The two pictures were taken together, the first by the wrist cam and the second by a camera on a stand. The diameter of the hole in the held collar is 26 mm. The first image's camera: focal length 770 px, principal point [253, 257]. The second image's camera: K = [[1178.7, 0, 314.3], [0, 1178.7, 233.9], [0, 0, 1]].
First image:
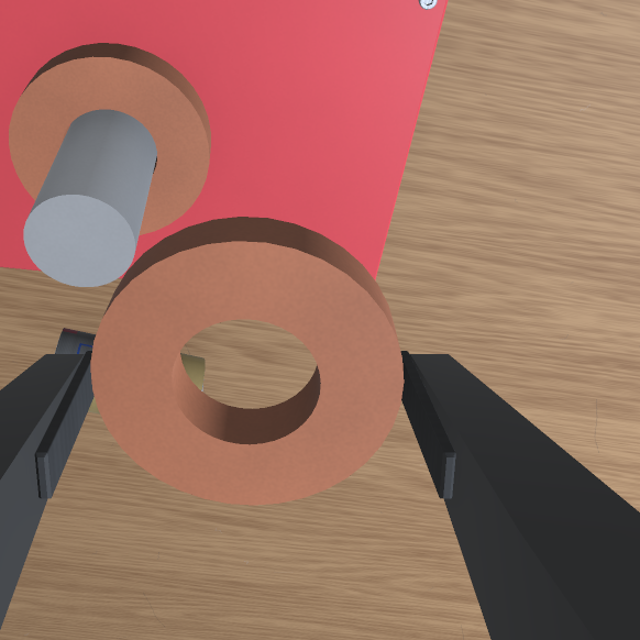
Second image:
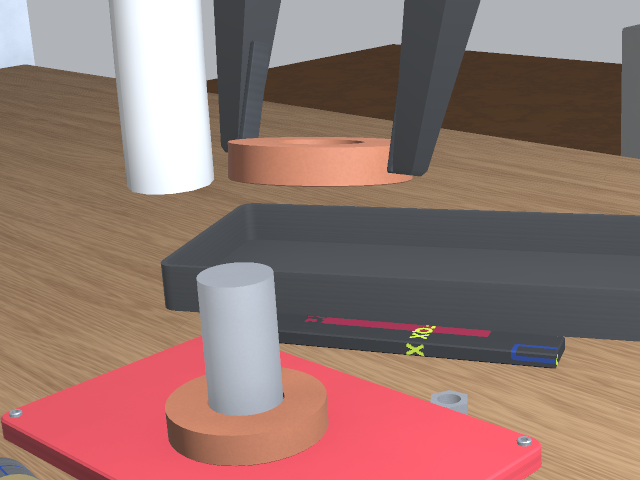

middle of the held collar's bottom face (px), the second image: [320, 178]
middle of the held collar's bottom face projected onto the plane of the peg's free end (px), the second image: [327, 294]
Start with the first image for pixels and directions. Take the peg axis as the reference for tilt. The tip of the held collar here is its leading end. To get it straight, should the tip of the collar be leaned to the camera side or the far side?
Lean it 8.9° to the camera side.
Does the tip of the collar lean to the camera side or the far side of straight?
It leans to the far side, by 8.9°.
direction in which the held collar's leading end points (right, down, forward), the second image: [0.00, 0.99, 0.13]
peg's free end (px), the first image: [79, 242]
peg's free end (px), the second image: [234, 274]
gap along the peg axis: 36.5 mm
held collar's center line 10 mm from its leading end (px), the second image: [320, 144]
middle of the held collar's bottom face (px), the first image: [249, 351]
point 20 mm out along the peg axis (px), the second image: [229, 215]
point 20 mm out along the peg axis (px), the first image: [61, 296]
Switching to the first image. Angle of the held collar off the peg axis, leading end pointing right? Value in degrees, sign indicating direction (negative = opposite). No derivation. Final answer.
4.6
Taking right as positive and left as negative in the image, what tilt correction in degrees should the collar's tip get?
-4.6°
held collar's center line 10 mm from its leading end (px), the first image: [246, 381]
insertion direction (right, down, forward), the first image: [0.00, -0.57, 0.82]
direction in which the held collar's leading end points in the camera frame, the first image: [0.05, -0.42, 0.91]
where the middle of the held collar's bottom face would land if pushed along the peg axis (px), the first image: [249, 243]
